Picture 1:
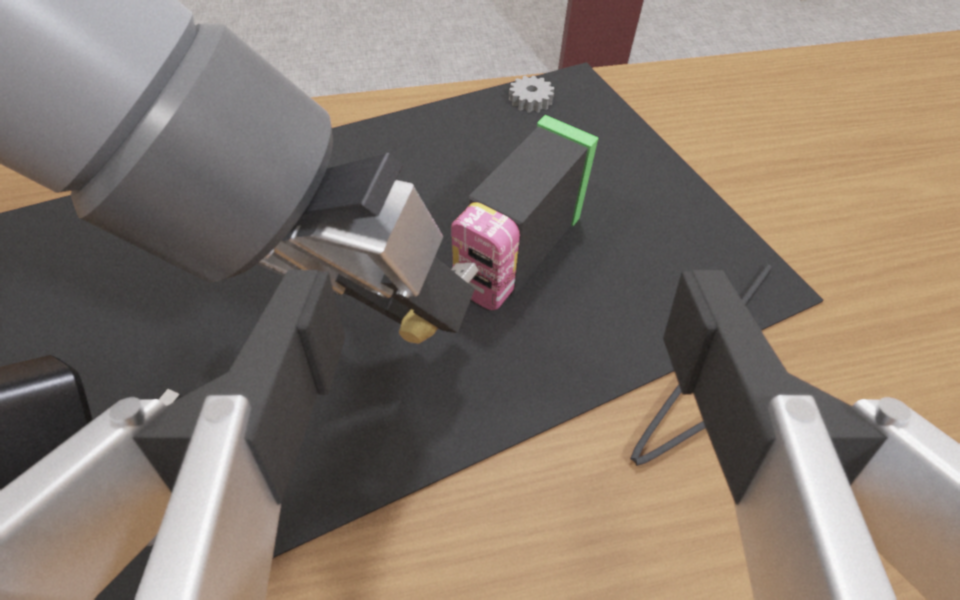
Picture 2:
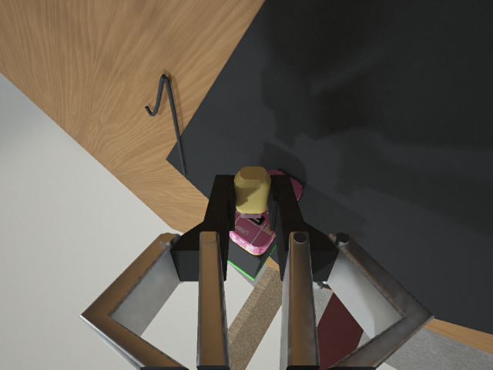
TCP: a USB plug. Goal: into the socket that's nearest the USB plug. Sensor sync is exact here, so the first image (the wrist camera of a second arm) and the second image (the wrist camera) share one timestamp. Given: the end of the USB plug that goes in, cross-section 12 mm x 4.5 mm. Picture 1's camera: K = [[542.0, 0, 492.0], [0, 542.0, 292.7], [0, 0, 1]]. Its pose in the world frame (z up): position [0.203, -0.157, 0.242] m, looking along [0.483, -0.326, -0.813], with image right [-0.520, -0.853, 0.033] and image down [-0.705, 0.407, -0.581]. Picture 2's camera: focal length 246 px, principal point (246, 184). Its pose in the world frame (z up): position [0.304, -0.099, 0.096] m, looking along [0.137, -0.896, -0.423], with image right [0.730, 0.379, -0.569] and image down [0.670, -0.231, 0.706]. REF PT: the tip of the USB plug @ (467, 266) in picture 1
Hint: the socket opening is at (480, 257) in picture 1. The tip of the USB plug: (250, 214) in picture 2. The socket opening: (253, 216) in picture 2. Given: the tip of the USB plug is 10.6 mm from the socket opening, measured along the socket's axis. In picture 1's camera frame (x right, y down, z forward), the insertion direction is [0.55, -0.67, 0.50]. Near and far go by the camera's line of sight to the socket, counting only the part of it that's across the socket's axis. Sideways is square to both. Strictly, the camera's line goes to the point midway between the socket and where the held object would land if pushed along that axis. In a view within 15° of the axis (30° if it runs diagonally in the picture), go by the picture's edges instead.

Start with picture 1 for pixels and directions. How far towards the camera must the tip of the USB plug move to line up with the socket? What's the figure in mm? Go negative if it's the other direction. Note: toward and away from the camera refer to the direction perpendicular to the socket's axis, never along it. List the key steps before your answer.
Picture 1: tip at (467, 266), socket at (480, 257)
Picture 2: tip at (250, 214), socket at (253, 216)
Let g be the gap along the axis, d the offset away from picture 1's camera, and s the offset to the right in picture 1
s ≈ -1.8 mm
In picture 1 it looks 7.0 mm out along the axis: 0.85 g + 0.53 d = 7.0
In picture 2 it looks -1.8 mm across the axis (right is positive): 0.76 d - 0.65 s = -1.8
Solving: g = 10.7 mm, d = -3.9 mm
Final answer: -3.9
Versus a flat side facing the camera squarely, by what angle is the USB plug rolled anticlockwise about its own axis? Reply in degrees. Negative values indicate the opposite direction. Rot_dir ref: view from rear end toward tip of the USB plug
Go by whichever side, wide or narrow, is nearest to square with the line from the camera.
-32
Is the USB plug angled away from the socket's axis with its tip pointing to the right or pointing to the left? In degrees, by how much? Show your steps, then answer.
Tip at (467, 266)
30 mm back along its center line: (429, 312)
If it were straight, that would be at (427, 310)
The difference has a component of 2.6 px to the right
At about 2.31 px/mm, that's 2.6 / 2.31 = 1.1 mm
Its rear end leans asin(1.1 / 30) = 2° that way, so its tip points to the left
Final answer: left, 2°
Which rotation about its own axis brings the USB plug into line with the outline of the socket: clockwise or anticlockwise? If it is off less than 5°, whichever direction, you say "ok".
clockwise
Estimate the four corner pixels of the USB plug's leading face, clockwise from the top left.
(456, 262), (474, 262), (478, 270), (461, 270)
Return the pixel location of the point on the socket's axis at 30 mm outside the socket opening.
(442, 300)
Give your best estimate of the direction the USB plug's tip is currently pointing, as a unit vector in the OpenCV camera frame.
[0.52, -0.69, 0.51]
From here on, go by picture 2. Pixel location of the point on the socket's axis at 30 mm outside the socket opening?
(257, 194)
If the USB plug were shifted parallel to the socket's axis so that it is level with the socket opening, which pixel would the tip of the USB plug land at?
(250, 221)
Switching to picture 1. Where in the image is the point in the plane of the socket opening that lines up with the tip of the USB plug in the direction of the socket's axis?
(480, 252)
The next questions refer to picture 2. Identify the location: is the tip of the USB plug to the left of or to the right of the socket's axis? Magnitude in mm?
left, 1.9 mm
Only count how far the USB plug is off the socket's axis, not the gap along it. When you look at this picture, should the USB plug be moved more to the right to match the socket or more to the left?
right
